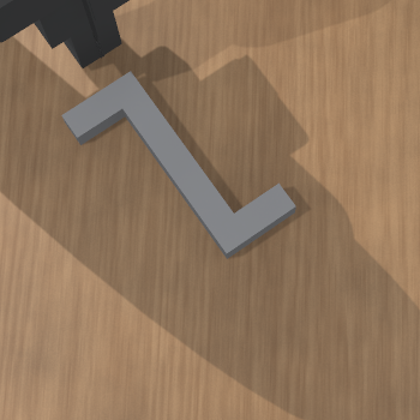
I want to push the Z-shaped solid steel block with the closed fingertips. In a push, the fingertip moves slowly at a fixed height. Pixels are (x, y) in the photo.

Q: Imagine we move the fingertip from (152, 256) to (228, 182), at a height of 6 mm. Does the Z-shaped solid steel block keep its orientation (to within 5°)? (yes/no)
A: no
